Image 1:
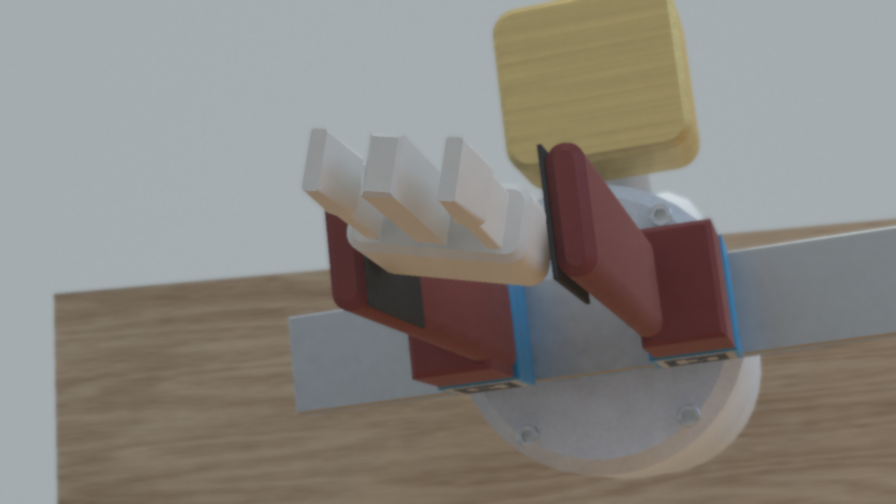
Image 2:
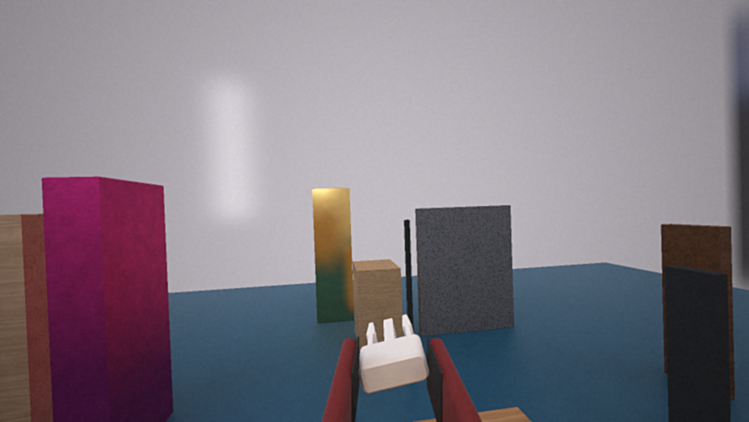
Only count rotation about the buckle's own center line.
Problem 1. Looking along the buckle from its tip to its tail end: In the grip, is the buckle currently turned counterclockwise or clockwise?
clockwise
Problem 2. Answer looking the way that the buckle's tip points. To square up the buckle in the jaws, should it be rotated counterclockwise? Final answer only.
no
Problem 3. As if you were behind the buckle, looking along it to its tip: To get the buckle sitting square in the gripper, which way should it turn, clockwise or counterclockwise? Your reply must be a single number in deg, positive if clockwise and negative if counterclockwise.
14
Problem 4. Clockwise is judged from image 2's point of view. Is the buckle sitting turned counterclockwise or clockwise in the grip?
counterclockwise
